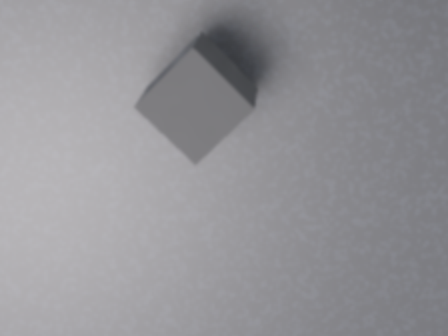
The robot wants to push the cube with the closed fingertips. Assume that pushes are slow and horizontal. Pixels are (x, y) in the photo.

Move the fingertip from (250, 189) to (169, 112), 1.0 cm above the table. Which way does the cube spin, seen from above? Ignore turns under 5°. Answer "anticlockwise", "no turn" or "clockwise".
clockwise
